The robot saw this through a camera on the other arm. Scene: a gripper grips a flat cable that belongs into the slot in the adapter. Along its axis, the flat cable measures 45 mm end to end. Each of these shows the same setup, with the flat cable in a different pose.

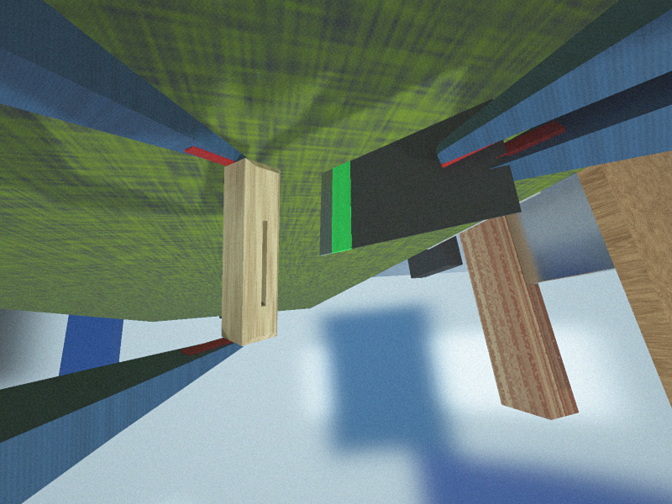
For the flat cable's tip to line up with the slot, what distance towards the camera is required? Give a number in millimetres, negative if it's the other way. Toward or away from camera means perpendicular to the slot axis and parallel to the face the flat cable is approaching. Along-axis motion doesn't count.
6
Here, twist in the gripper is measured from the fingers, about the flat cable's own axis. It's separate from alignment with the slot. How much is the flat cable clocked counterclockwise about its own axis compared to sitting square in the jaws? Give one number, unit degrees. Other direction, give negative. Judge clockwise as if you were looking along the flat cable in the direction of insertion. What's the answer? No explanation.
31
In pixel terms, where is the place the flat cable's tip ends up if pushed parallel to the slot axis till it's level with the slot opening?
[278, 217]
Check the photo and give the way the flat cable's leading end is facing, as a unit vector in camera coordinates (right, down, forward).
[-0.82, 0.17, 0.55]

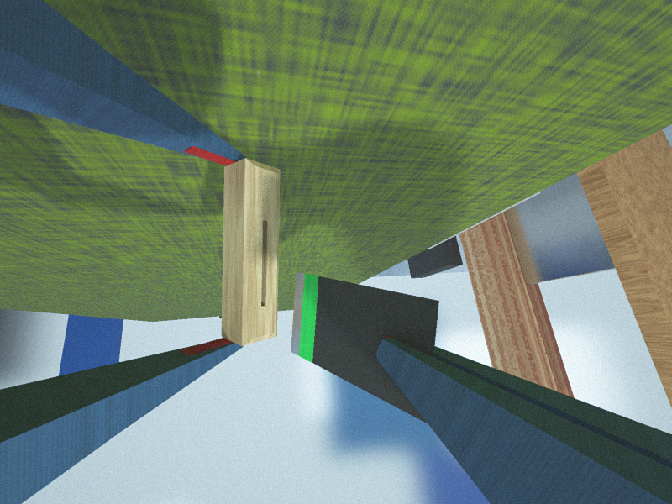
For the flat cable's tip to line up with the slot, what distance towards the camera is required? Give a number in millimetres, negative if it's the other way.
9
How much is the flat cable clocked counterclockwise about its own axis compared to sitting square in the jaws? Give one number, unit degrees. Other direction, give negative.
0
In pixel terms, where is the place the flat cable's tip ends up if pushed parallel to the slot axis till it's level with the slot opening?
[279, 308]
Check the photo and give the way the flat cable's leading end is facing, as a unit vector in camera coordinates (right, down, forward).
[-0.75, -0.09, 0.66]

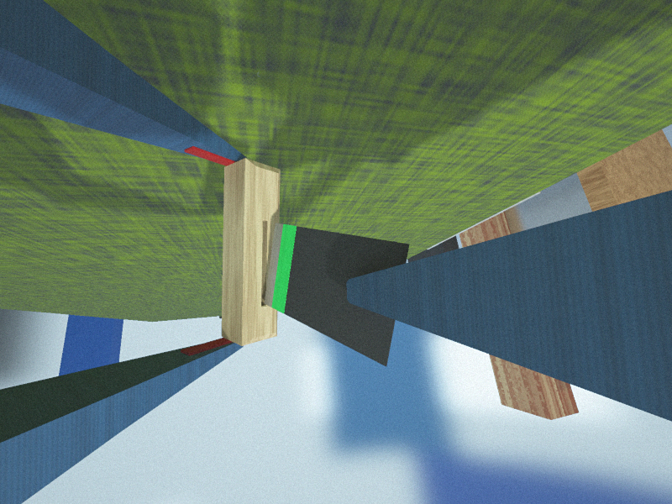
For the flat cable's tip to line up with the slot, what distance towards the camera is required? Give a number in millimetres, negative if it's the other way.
0
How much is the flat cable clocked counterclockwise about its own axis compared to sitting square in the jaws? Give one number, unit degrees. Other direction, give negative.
0
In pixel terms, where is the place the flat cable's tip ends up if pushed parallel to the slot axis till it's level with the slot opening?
[266, 263]
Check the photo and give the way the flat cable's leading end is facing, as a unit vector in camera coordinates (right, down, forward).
[-0.75, -0.18, 0.64]

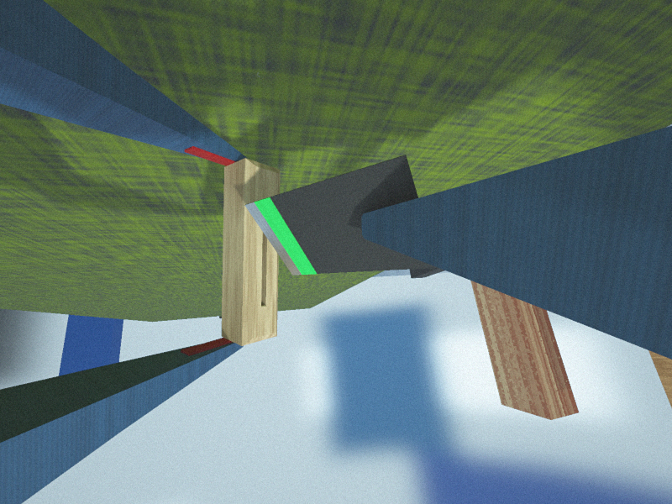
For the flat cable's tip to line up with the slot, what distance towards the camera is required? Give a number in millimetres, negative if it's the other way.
-3
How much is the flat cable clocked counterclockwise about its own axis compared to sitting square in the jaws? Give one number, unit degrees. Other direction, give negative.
30
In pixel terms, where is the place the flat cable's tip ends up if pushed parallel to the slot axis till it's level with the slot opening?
[257, 243]
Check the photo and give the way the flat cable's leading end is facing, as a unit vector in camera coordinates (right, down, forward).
[-0.81, 0.08, 0.57]

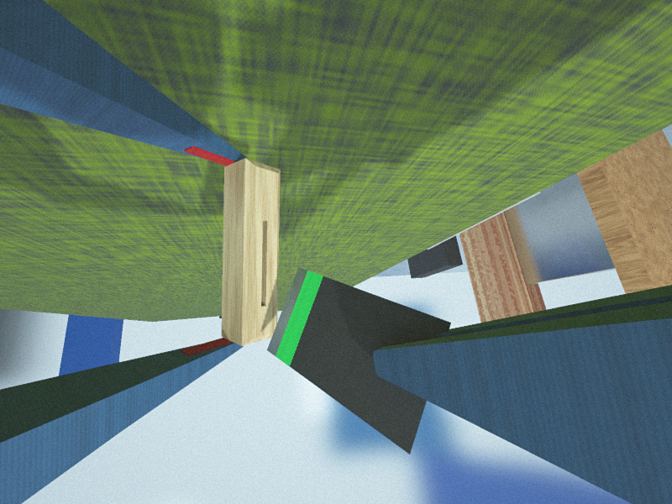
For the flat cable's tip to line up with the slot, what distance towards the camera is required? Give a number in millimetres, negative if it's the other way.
3
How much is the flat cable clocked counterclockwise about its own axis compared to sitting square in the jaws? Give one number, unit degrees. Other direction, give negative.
-18
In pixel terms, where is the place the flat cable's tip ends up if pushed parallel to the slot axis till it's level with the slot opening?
[265, 303]
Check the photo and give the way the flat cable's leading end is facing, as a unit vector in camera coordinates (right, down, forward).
[-0.76, -0.22, 0.61]

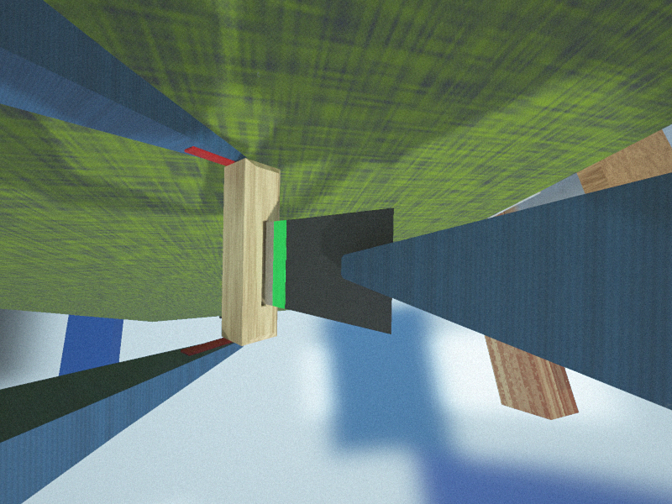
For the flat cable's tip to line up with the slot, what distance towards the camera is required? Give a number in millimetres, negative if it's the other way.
0
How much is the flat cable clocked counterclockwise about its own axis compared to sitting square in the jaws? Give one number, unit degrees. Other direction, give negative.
0
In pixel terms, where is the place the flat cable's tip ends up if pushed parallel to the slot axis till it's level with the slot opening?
[265, 263]
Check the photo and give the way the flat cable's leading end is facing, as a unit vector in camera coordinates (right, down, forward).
[-0.76, -0.02, 0.65]

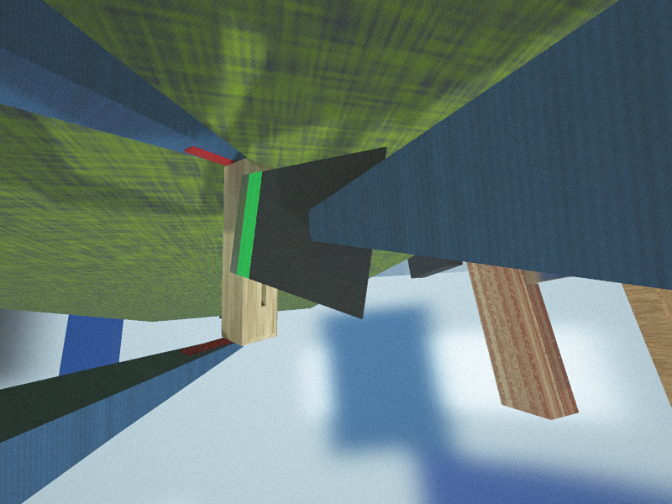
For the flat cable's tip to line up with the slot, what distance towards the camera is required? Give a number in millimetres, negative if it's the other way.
-13
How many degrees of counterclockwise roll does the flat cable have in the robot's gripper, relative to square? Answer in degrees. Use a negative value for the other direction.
-6
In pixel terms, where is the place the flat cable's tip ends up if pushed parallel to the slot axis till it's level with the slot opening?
[226, 225]
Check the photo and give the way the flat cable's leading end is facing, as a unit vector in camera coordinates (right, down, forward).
[-0.72, -0.12, 0.68]

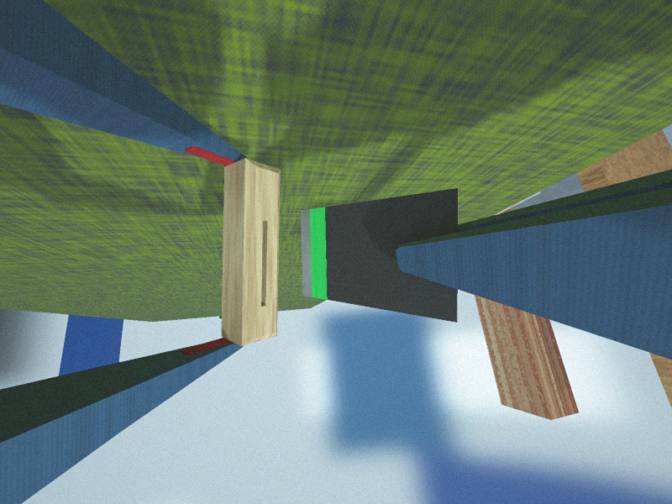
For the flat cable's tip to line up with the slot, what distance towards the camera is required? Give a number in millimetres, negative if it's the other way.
5
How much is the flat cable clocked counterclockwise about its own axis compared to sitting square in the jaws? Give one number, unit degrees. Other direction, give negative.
-17
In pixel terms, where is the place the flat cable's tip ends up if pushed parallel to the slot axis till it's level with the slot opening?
[278, 253]
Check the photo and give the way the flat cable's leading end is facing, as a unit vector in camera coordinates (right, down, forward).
[-0.76, -0.02, 0.65]
